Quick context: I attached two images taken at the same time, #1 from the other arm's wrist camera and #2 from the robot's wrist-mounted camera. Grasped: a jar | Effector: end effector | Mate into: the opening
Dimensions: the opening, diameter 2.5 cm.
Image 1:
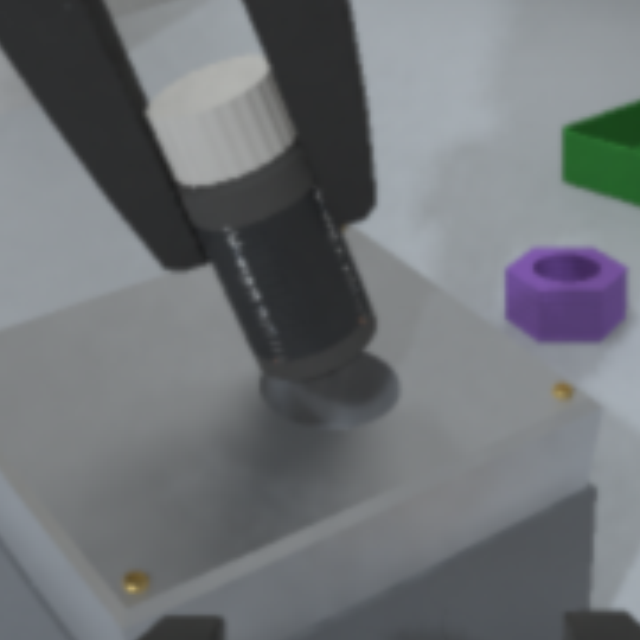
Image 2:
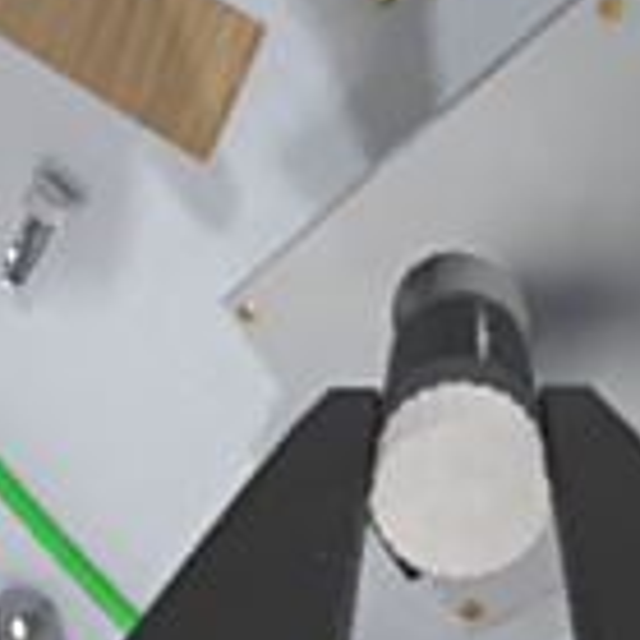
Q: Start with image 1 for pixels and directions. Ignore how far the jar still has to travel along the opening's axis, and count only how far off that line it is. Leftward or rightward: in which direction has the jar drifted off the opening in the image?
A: Leftward
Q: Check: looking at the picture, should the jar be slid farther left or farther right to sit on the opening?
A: Farther right
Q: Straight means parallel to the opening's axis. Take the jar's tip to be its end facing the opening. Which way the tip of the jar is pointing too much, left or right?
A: It points too much to the right.
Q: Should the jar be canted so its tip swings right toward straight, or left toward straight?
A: Left
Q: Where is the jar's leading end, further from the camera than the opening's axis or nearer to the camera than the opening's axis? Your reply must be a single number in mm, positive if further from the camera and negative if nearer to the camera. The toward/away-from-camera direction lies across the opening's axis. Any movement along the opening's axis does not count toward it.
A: 3.1
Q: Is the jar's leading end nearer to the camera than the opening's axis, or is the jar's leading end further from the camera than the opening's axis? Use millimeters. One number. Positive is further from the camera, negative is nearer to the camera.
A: 3.1
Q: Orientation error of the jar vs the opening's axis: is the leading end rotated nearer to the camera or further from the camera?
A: Nearer
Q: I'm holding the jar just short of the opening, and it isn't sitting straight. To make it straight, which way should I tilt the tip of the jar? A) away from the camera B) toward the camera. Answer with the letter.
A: A
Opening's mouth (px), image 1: [330, 384]
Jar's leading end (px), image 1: [320, 349]
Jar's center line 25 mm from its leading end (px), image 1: [270, 230]
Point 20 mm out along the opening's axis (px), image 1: [334, 288]
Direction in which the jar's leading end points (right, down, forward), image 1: [0.32, 0.77, 0.55]
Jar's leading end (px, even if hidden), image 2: [459, 352]
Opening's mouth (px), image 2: [459, 324]
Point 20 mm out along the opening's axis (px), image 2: [410, 361]
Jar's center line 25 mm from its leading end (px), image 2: [459, 412]
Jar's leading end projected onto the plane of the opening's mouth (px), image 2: [470, 342]
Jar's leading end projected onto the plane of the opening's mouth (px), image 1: [319, 374]
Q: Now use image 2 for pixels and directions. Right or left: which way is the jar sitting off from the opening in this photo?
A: right
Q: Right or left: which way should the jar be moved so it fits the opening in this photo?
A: left
